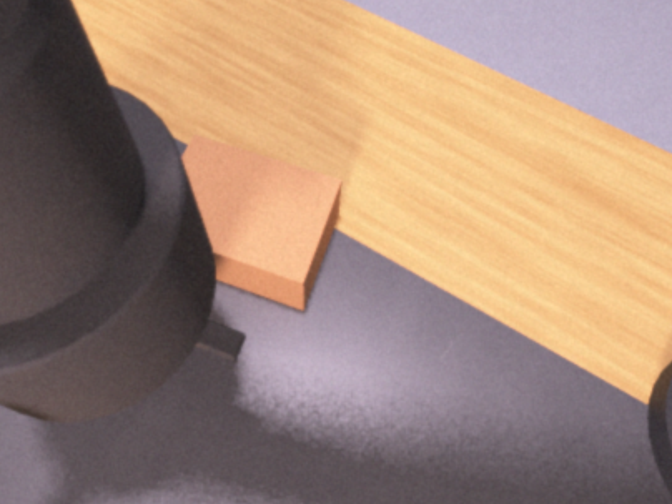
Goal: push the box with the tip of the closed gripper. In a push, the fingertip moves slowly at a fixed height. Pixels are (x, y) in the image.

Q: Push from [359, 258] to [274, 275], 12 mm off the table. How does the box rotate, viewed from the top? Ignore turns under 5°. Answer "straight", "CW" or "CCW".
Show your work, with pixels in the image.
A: In the image, it goes mostly left.
The center of mass is at [248, 220]. Projected to the push's height, it's at [249, 227].
The push's line passes below the center of mass.
Pushing left, below the center of mass, turns it clockwise.
Answer: CW
